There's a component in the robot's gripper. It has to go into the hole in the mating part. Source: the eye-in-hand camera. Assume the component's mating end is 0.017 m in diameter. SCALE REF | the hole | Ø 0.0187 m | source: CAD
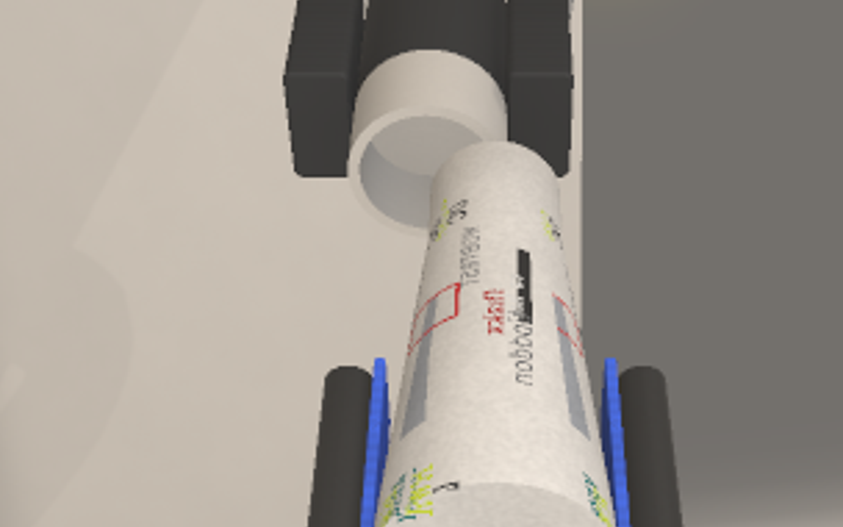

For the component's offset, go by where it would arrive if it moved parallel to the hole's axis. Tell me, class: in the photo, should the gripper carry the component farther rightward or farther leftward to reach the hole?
It should carry it farther leftward.

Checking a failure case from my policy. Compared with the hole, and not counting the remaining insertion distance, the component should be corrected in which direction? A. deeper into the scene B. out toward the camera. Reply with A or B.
A
